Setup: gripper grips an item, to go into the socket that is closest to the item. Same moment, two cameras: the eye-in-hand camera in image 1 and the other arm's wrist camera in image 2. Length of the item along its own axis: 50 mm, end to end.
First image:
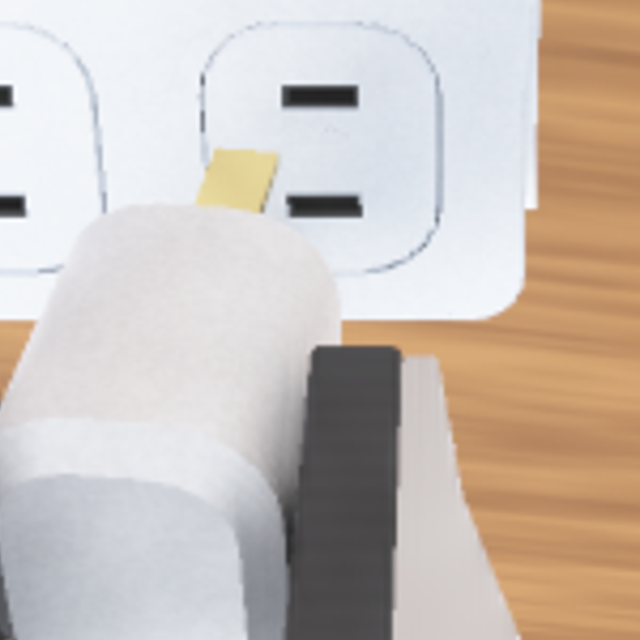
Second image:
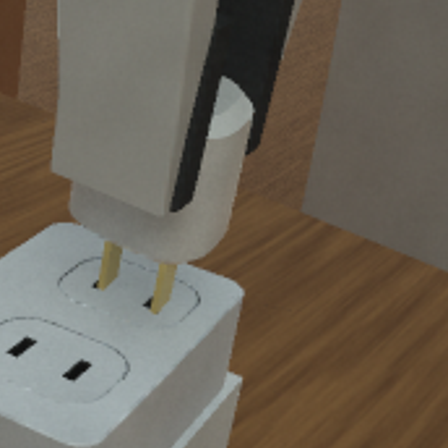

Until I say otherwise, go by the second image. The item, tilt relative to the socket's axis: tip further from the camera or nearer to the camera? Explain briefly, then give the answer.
If it were straight, the item would be seen about 60° from end-on
It's seen about 53° from end-on
Its back end leans 60 - 53 = 7° nearer to the camera, so its tip points further from the camera
Final answer: Further
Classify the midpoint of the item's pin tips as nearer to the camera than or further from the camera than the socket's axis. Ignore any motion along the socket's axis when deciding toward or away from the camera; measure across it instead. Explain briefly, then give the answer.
The second image: tip at [133, 295], socket at [129, 291]
The first image: tip at [251, 205], socket at [322, 152]
Let g be the gap along the axis, d the offset away from the second image's camera, and s the offset to the right in the second image
s ≈ 0.9 mm
In the second image it looks -0.7 mm out along the axis: 0.87 g + 0.49 d = -0.7
In the first image it looks -6.4 mm across the axis (right is positive): 0.86 d + 0.5 s = -6.4
Solving: g = 3.7 mm, d = -8.0 mm
Final answer: Nearer
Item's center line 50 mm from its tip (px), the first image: [124, 590]
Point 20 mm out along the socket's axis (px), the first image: [309, 266]
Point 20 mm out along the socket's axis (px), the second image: [142, 208]
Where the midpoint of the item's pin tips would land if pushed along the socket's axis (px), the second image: [130, 310]
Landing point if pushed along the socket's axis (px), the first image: [254, 186]
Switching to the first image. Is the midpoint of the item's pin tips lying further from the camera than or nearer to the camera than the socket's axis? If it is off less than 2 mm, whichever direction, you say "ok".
Further
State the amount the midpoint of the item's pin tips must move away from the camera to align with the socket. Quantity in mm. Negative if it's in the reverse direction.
-5.0
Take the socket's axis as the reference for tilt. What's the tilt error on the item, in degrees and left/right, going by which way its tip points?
6° right
